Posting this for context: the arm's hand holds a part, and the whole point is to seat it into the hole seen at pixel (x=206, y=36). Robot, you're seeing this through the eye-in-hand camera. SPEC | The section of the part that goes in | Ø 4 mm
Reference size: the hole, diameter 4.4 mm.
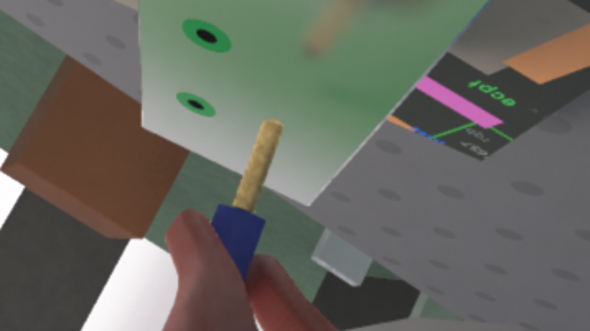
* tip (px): (274, 121)
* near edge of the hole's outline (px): (208, 30)
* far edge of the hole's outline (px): (204, 41)
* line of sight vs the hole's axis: 64°
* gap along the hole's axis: 7.7 mm
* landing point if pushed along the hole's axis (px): (292, 87)
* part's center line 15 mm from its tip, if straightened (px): (238, 191)
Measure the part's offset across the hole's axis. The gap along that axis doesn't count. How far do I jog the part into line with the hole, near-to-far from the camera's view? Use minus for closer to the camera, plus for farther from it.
-3.5 mm
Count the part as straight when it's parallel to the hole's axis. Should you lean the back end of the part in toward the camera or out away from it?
toward
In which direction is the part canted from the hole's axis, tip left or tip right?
left
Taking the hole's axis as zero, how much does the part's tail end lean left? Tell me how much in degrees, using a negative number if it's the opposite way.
-8
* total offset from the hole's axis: 18.8 mm
